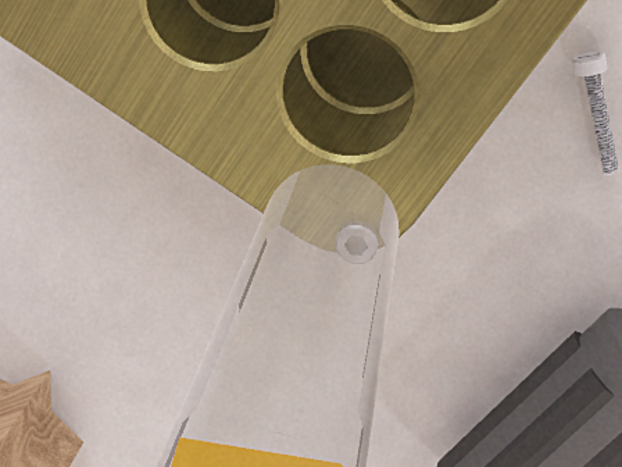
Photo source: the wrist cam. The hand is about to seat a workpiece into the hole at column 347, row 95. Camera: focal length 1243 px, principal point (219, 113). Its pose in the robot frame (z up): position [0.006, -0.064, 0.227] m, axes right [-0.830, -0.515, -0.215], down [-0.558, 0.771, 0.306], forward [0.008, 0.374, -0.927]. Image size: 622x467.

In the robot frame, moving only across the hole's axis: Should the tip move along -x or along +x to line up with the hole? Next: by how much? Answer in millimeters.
7 mm +x

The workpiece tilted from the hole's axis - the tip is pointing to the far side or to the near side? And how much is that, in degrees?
1.3° to the far side

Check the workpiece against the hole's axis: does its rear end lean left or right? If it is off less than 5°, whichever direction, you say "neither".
neither

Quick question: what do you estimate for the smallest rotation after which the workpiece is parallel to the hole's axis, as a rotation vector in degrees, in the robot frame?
[-2, 1, 0]

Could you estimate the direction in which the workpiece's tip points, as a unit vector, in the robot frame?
[0.01, 0.03, -1.00]

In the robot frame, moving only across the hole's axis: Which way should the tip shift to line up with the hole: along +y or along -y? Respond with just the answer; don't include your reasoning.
-y

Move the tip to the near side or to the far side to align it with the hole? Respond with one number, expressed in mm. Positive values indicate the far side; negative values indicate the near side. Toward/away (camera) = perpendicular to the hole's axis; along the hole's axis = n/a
-10

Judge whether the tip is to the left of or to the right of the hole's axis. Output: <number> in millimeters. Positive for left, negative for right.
-4

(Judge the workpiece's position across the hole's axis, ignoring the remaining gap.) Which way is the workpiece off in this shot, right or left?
It's off to the right.
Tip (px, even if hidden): (331, 225)
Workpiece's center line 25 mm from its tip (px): (309, 305)
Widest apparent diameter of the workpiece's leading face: 121 px
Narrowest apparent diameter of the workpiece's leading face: 111 px
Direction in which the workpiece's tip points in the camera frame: [0.19, -0.29, 0.94]
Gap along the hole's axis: 25 mm
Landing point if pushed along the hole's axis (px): (352, 163)
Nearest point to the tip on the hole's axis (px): (324, 149)
